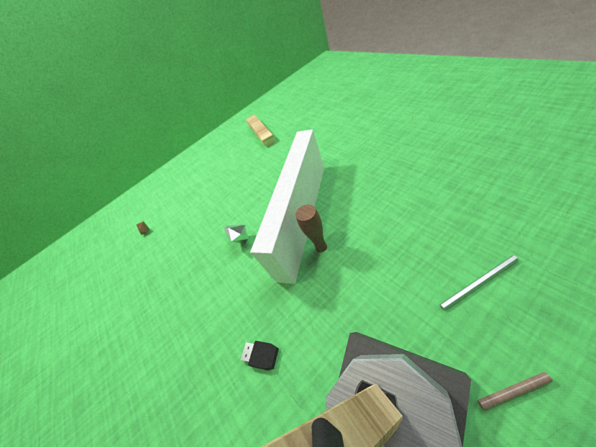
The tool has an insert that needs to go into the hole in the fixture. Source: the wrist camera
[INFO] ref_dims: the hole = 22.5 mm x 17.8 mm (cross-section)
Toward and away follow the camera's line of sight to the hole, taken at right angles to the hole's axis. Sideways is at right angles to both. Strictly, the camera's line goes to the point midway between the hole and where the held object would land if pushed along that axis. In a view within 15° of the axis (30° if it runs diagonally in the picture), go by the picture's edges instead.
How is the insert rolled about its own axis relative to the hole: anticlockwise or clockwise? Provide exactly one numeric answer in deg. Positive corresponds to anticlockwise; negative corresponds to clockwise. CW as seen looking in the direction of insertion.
-27
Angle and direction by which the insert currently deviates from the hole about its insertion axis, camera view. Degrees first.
27° clockwise
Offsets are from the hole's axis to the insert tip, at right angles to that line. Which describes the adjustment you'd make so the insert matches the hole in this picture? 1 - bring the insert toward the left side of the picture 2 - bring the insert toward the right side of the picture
1
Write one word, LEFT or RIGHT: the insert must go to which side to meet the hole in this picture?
LEFT
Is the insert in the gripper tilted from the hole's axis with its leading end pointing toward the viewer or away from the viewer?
toward
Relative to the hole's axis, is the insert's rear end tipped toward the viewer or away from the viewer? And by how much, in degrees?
away, 8°
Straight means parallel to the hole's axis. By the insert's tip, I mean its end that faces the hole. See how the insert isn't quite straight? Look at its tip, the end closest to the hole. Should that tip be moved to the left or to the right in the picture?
Left
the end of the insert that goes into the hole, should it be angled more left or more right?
left
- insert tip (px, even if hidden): (382, 407)
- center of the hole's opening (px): (375, 401)
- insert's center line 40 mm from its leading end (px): (351, 432)
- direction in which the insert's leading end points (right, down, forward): [0.58, 0.29, 0.76]
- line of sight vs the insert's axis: 25°
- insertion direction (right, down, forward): [0.40, 0.35, 0.85]
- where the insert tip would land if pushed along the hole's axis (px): (383, 405)
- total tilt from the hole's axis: 12°
